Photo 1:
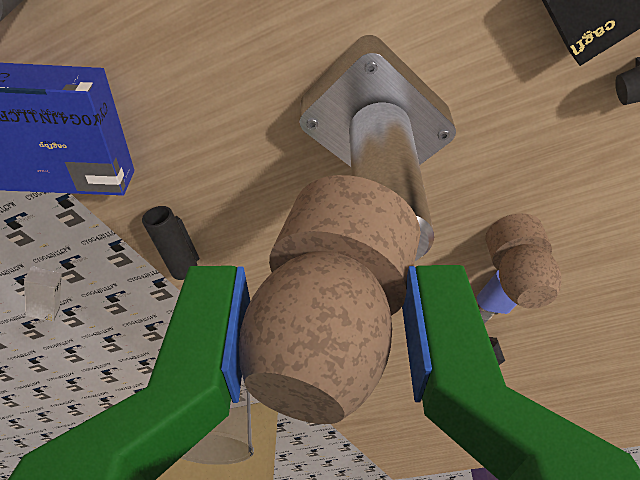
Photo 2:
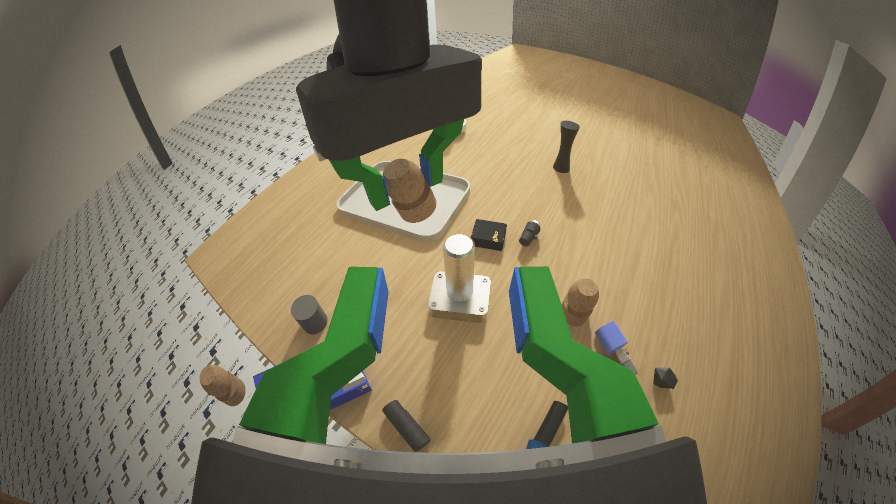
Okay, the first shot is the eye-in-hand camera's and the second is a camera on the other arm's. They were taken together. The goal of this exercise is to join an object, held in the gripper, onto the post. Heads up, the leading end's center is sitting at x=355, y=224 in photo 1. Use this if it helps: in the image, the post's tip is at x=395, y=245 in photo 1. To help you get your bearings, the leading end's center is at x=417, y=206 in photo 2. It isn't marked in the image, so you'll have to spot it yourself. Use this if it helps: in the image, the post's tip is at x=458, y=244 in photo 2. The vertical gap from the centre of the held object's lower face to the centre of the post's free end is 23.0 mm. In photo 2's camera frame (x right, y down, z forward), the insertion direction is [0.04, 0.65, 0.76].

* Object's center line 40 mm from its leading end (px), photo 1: x=300, y=380
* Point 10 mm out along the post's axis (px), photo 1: x=398, y=270
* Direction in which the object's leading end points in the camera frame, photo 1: [0.29, -0.73, 0.62]
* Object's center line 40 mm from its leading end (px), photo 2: x=398, y=172
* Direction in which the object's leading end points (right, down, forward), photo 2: [0.26, 0.47, 0.84]
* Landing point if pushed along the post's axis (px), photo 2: x=420, y=228
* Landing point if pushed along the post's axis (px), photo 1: x=352, y=163
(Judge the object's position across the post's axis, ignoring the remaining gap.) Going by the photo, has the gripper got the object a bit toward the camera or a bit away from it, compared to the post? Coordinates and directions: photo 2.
A bit away from the camera, 21 mm.
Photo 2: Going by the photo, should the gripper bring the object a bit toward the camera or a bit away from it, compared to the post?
A bit toward the camera, 21 mm.
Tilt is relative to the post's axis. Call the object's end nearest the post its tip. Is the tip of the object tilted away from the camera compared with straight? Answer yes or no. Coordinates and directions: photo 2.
yes
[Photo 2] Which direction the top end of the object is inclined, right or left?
It is inclined to the left.
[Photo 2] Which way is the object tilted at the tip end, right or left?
Right
